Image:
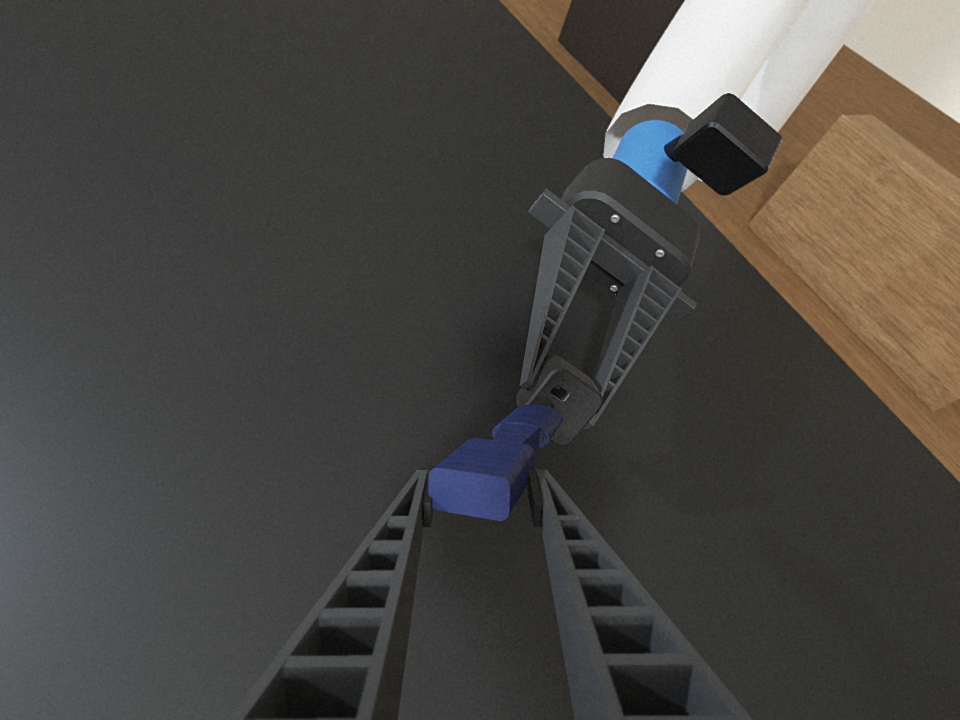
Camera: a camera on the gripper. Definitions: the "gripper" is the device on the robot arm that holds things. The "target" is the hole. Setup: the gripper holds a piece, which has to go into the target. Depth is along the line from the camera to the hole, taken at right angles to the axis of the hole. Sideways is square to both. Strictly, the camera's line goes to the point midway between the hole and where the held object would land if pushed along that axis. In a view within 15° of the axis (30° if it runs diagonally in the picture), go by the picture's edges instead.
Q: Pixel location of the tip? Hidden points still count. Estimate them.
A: (544, 408)
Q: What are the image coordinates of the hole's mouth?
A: (560, 393)
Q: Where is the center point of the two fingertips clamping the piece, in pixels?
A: (481, 481)
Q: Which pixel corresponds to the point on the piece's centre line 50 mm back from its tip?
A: (516, 440)
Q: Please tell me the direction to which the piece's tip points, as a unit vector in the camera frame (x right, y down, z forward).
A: [0.31, -0.12, 0.94]
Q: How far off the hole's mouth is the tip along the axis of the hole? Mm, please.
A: 22.8 mm
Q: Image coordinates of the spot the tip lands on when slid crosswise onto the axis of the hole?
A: (568, 411)
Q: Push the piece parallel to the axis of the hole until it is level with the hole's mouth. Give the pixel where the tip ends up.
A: (538, 389)
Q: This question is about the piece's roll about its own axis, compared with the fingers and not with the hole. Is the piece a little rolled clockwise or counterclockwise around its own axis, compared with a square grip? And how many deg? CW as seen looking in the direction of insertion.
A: Clockwise, 1.6°
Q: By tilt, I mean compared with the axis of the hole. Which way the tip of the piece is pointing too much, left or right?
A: It points too much to the right.
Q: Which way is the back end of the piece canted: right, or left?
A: It's canted left.
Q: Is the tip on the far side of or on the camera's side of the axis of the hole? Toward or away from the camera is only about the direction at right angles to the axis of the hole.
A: Camera's side
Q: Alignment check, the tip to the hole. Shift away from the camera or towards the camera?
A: Away
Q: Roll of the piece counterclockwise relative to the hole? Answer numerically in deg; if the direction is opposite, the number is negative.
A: 34.9
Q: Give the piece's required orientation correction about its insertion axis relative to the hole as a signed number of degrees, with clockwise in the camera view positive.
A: 34.9°
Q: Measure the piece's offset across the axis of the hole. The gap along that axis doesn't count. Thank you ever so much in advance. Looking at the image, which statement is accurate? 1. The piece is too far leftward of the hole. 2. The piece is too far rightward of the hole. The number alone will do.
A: 1
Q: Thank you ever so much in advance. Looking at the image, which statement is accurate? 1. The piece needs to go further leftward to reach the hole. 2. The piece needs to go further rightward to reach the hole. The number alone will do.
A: 2
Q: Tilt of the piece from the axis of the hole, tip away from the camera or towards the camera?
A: Away
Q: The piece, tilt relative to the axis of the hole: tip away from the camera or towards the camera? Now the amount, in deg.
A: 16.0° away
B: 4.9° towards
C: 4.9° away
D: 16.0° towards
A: A
